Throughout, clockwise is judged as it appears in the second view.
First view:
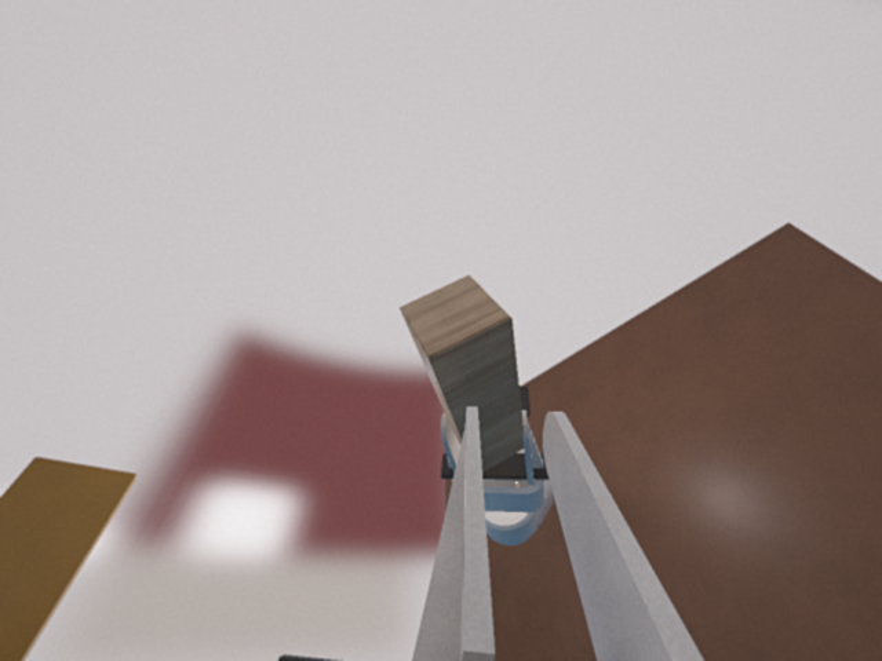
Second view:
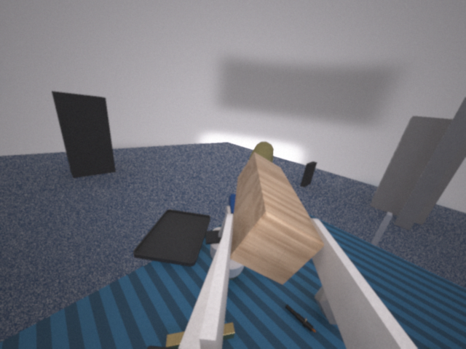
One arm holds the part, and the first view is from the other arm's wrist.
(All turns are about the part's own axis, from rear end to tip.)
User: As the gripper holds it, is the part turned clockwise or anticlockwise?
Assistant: Clockwise

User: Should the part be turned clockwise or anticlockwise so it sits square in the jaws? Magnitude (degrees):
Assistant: 29° anticlockwise
